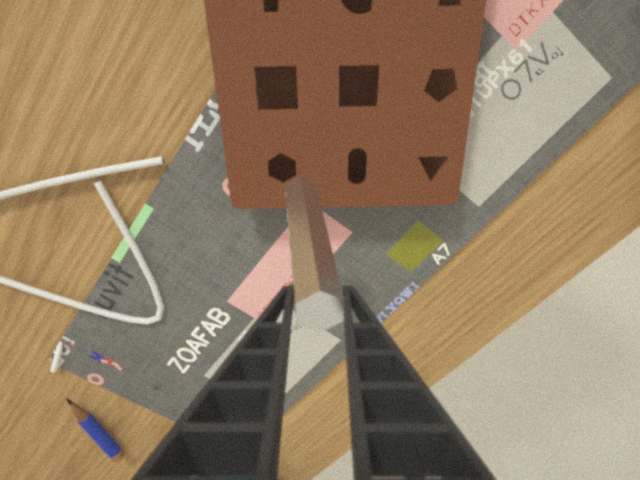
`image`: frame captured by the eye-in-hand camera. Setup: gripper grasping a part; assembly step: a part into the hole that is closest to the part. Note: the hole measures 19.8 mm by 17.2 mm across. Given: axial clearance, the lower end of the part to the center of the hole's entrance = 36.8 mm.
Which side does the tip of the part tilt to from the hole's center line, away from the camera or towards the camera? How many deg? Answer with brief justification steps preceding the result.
Tip at [300, 191]
50 mm back along its center line: [308, 241]
If it were straight, that would be at [294, 233]
The difference has a component of 5.7 px away from the camera
At about 2.09 px/mm, that's 5.7 / 2.09 = 2.7 mm
Its rear end leans asin(2.7 / 50) = 3° that way, so its tip points towards the camera
Final answer: 3° towards
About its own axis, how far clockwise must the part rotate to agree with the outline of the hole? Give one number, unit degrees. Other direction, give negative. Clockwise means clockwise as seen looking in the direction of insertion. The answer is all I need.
-1
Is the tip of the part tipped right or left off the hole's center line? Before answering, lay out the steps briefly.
Tip at [300, 191]
50 mm back along its center line: [308, 241]
If it were straight, that would be at [294, 233]
The difference has a component of 15.5 px right
At about 2.34 px/mm, that's 15.5 / 2.34 = 6.6 mm
Its rear end leans asin(6.6 / 50) = 8° that way, so its tip points left
Final answer: left
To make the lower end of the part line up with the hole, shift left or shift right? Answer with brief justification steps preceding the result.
Tip at [300, 191], hole at [282, 168]
Gap along the axis ≈ 36.8 mm
Pushed straight in, it lands at [303, 170]
Its miss has a component of 21.4 px right
Scale that way ≈ 1.64 px/mm
Offset = 21.4 / 1.64 = 13.0 mm
Final answer: left
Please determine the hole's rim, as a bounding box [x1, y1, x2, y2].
[267, 153, 296, 183]
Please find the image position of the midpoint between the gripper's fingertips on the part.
[318, 291]
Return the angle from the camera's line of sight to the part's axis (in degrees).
26
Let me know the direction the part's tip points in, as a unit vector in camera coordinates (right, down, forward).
[-0.11, -0.53, 0.84]
